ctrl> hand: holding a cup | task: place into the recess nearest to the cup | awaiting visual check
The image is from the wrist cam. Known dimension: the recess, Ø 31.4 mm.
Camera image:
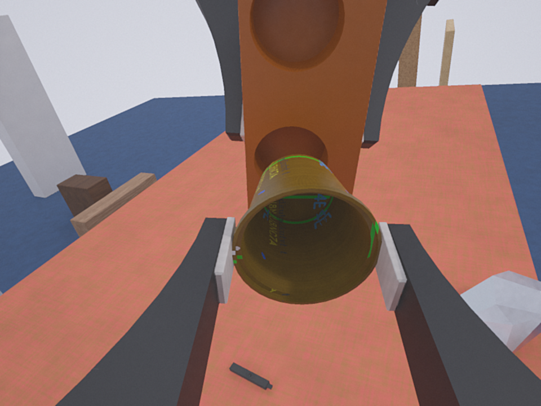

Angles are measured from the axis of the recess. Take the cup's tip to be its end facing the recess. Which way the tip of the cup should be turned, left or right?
It should be turned to the right.
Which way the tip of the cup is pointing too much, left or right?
It points too much to the left.
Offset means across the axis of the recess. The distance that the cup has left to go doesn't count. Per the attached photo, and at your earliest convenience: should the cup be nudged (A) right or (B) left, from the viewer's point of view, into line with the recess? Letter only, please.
B
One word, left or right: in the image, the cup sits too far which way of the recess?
right
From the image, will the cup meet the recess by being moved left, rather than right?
Yes
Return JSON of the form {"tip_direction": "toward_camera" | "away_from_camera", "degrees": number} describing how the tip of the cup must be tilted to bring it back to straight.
{"tip_direction": "toward_camera", "degrees": 4}
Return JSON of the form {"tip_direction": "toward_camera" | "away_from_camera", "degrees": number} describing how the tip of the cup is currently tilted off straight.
{"tip_direction": "away_from_camera", "degrees": 4}
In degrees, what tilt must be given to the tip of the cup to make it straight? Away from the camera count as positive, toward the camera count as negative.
-4°
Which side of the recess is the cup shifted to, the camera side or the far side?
The far side, 1.9 mm.
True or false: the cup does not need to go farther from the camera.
True
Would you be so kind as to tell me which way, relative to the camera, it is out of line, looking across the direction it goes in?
Away from the camera
